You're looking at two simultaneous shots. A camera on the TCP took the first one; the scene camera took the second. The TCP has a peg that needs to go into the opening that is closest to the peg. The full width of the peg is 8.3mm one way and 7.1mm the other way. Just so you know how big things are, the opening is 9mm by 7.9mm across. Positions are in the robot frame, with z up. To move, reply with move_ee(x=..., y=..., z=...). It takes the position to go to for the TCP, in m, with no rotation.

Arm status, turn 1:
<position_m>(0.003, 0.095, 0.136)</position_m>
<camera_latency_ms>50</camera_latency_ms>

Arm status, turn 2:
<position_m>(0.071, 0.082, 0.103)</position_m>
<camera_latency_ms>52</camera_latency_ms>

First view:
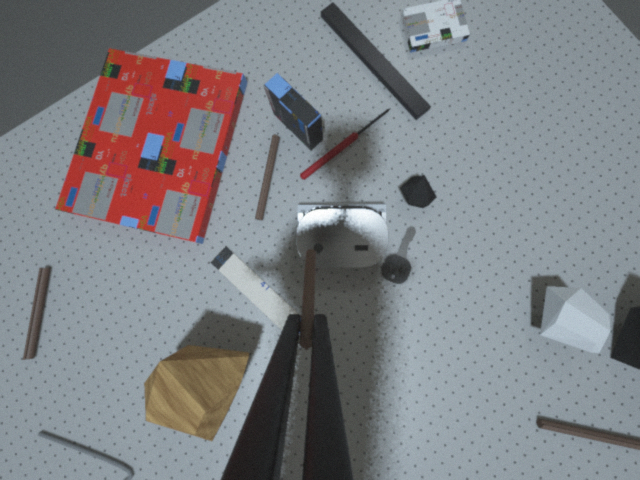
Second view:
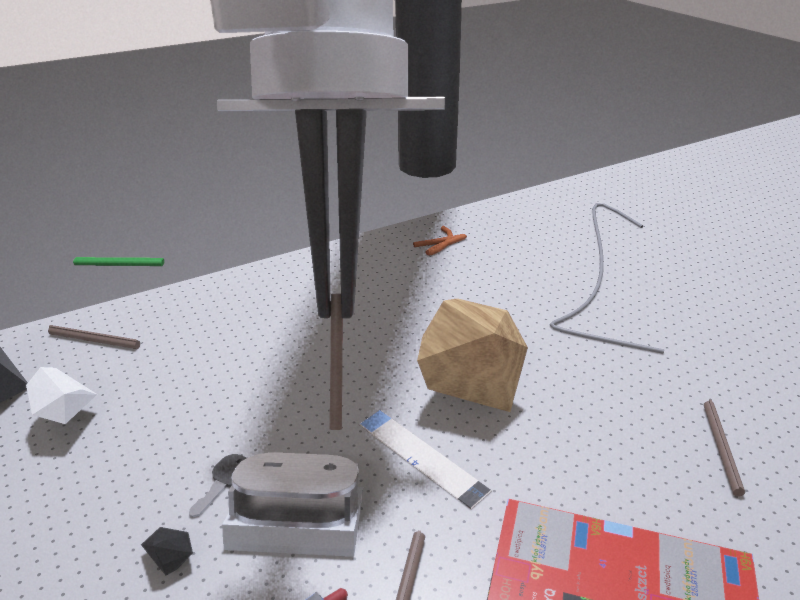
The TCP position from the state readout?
(0.071, 0.082, 0.103)
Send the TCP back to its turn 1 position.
move_ee(x=0.003, y=0.095, z=0.136)
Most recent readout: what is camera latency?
52 ms
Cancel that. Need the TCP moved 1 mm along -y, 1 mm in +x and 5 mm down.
move_ee(x=0.072, y=0.081, z=0.098)
